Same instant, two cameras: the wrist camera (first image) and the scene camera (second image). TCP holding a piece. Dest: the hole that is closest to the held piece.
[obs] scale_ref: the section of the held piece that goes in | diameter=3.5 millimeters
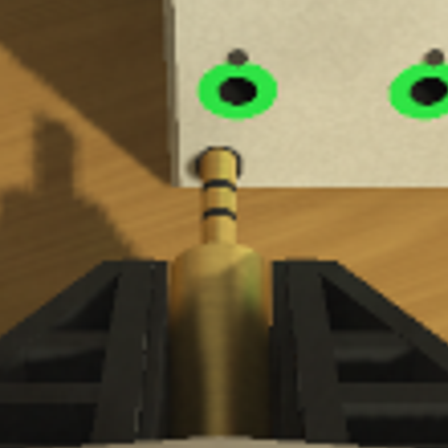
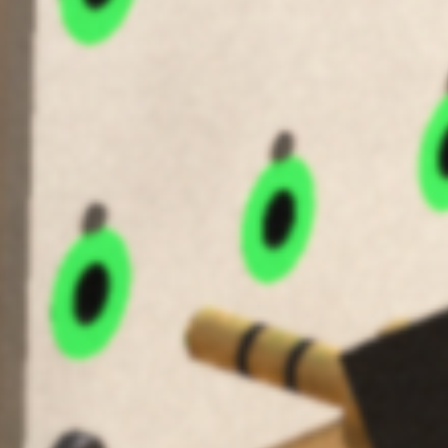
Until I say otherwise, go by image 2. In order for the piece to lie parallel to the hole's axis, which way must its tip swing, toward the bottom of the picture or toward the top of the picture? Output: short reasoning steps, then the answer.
Tip at (194, 331)
10 mm back along its center line: (330, 375)
If it were straight, that would be at (330, 366)
The difference has a component of 8.5 px toward the bottom of the picture
At about 16.66 px/mm, that's 8.5 / 16.66 = 0.5 mm
Its back end leans asin(0.5 / 10) = 3° that way, so its tip points toward the top of the picture
Answer: down

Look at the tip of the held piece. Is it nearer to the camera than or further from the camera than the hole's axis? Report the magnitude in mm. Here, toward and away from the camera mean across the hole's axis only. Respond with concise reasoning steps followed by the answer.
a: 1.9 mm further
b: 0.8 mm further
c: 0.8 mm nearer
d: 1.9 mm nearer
Image 2: tip at (194, 331), hole at (90, 293)
Image 1: tip at (218, 156), hole at (237, 91)
Let g be the gap along the axis, d the offset away from image 2's camera, and s the offset downward in image 2
s ≈ 0.6 mm
In image 2 it looks 6.7 mm out along the axis: 0.83 g + 0.56 d = 6.7
In image 1 it looks -2.0 mm across the axis (right is positive): 0.92 d - 0.39 s = -2.0
Solving: g = 9.4 mm, d = -1.9 mm
Answer: d
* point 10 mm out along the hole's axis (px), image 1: (238, 162)
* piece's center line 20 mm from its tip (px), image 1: (219, 323)
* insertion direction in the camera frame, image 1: [0.00, -0.83, 0.55]
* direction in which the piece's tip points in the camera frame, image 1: [-0.01, -0.86, 0.50]
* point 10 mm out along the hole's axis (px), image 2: (223, 328)
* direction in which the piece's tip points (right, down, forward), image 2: [-0.84, -0.28, 0.46]
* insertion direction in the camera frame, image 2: [-0.84, -0.23, 0.48]
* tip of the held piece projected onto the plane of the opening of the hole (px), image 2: (70, 299)
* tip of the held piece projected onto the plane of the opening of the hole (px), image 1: (218, 90)

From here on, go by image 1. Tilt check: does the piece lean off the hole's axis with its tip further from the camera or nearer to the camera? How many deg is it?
3 degrees nearer
